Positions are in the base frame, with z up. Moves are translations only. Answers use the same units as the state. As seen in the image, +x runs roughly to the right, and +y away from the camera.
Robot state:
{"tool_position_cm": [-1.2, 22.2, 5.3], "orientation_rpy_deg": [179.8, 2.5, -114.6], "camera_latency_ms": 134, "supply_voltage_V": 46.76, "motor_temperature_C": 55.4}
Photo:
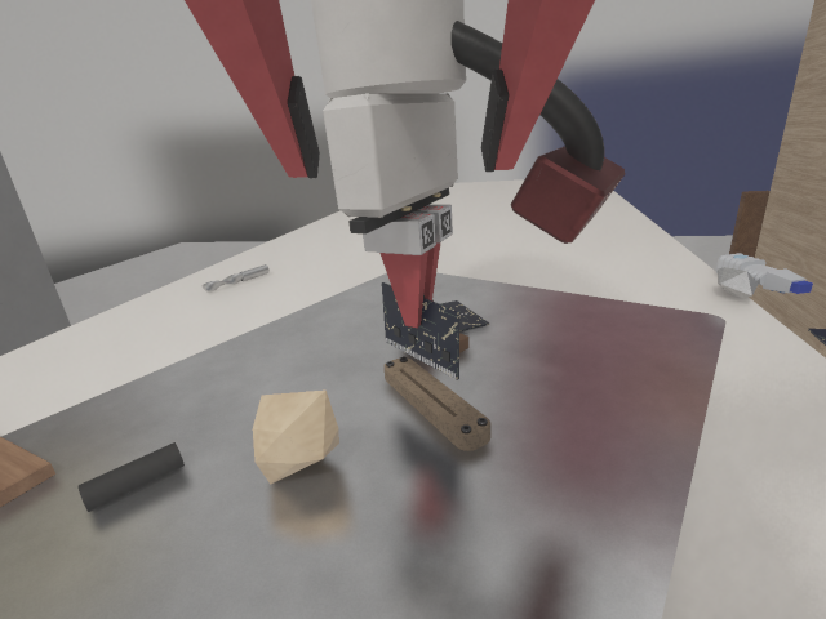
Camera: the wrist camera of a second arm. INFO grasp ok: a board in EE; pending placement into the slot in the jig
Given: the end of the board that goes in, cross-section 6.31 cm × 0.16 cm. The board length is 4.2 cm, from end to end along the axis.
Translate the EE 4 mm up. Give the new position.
[-1.2, 22.2, 5.7]
